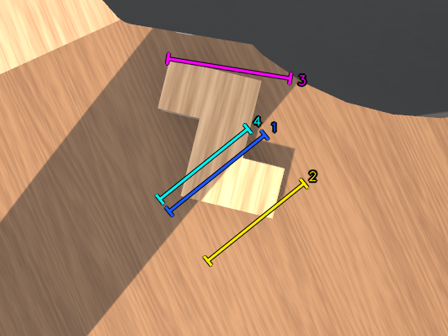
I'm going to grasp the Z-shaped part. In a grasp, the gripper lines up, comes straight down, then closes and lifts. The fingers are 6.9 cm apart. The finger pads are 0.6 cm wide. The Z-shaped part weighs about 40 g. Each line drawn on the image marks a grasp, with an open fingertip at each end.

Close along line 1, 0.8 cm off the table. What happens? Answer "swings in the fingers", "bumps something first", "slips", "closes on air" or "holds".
holds
